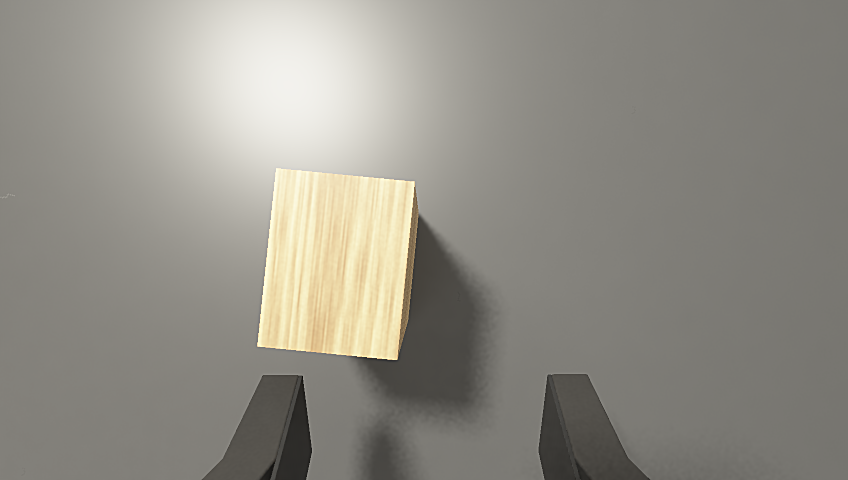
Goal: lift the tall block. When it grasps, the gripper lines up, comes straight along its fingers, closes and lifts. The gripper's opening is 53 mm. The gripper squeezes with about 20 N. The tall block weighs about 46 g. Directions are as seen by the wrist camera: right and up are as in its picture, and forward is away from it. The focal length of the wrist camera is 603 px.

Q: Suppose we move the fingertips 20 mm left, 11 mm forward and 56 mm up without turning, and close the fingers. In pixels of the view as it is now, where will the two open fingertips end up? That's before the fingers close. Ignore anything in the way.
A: (232, 172) and (449, 171)

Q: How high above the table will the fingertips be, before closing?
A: 51 mm

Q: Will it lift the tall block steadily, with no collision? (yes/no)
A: yes

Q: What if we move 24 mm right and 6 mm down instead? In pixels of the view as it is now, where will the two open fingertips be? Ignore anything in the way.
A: (413, 438) and (648, 438)
